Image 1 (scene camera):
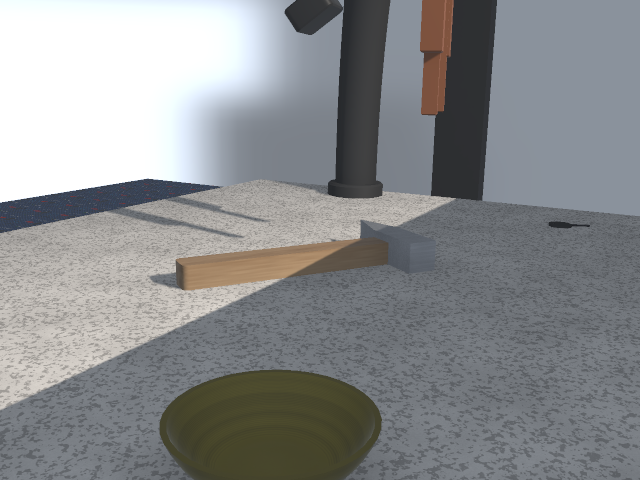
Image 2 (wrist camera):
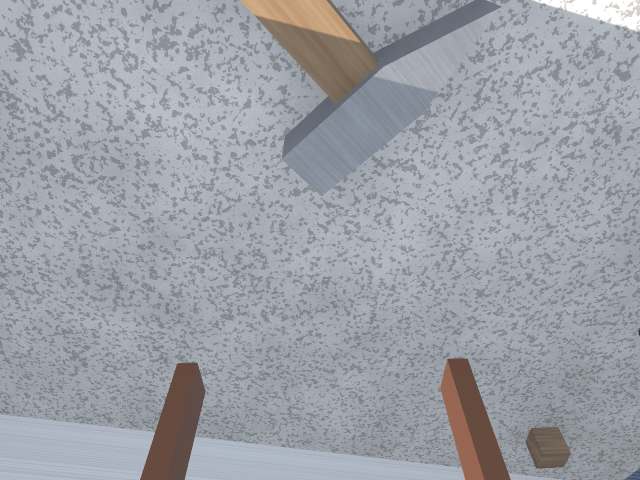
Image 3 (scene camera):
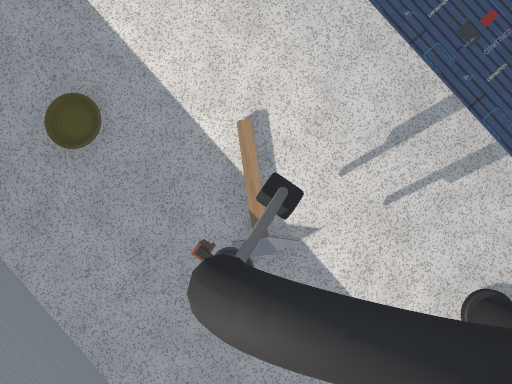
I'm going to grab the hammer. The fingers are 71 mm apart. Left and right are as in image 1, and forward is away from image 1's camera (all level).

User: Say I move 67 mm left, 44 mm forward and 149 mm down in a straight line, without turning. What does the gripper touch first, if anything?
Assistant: The hammer
